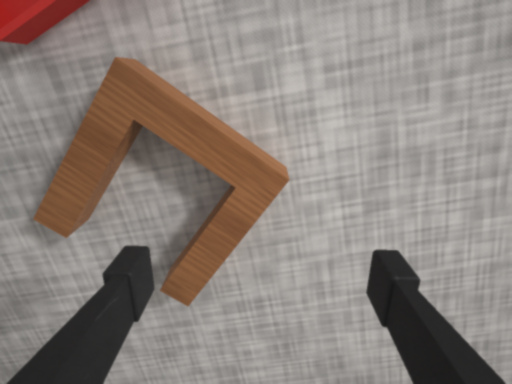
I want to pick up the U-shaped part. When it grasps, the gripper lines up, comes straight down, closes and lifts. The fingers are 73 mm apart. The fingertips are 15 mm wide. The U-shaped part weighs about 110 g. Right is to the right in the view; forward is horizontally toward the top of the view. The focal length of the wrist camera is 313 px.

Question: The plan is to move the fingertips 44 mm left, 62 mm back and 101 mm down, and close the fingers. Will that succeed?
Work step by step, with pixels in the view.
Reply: Open fingertips: (148, 259) and (250, 261)
Their height above the table: 13 mm
Way in: clear.
The fingers overlap it by 14 mm from their tips.
Width at the pads: 39 mm
Once gripped, the pads press on it head-on.
Weight: about 110 g
Center of mass: (171, 179), 62 mm horizontally from the middle of where it's gripped
The pads can hold that.
Answer: Yes.

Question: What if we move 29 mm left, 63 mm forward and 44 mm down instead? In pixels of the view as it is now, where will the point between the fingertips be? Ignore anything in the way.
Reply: (188, 72)

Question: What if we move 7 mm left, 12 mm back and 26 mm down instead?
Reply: (244, 259)
